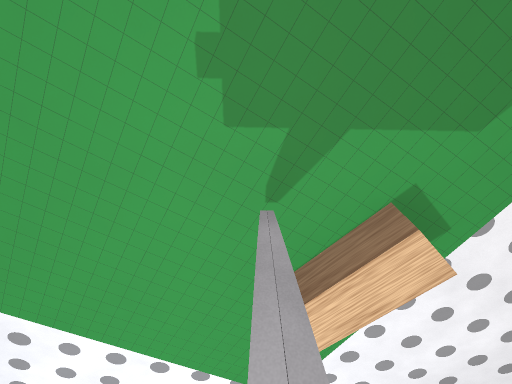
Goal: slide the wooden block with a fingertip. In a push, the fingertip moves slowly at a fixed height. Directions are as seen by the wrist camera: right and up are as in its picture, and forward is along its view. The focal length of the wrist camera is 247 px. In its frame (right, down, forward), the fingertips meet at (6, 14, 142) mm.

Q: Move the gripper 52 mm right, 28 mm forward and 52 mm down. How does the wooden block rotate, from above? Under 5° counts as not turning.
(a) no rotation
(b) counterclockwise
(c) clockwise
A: b

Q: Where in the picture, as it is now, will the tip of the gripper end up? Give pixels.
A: (340, 288)
